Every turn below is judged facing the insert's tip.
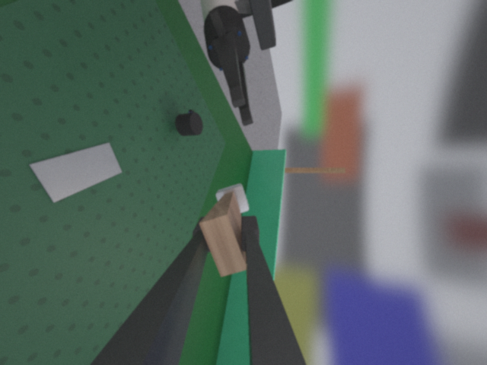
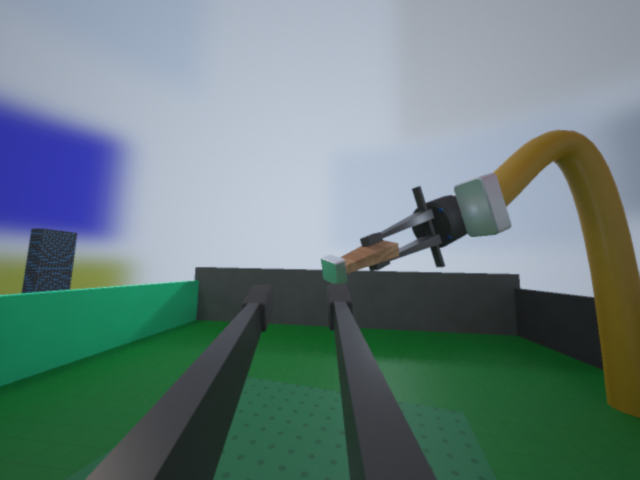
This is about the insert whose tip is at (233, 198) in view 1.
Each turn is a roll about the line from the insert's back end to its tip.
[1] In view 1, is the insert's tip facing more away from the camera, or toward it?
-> away
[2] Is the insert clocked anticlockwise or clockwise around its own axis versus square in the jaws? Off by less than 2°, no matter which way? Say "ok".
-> clockwise
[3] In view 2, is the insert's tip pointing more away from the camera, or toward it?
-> toward
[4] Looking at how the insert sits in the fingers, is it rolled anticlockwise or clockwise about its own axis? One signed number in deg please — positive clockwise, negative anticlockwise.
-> 17
